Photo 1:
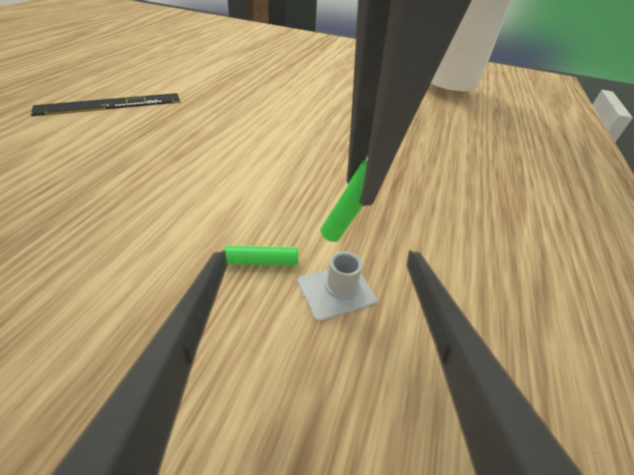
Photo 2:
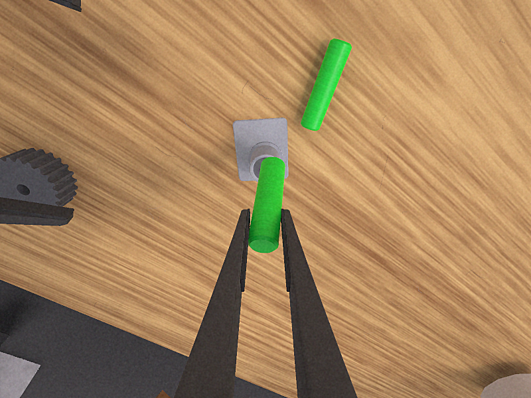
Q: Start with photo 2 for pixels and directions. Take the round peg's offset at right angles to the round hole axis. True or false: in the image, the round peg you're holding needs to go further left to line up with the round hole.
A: True
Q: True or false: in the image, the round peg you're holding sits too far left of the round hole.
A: False
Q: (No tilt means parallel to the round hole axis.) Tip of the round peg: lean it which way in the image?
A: Left
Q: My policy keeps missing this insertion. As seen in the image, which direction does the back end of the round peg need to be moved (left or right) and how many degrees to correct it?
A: Right, 7 degrees
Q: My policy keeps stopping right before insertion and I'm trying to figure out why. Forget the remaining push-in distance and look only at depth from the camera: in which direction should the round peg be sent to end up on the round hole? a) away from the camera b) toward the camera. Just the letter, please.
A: a
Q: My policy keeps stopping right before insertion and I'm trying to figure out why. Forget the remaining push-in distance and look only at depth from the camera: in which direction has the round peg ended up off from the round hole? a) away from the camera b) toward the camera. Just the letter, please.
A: b
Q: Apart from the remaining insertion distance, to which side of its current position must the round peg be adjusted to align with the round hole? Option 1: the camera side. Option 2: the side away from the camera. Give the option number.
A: 2
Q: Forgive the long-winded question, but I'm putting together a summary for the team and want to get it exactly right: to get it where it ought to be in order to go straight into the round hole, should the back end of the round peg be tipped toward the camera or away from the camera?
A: Toward
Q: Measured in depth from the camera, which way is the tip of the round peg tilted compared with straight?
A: Toward the camera
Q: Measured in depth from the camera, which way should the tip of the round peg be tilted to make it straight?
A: Away from the camera
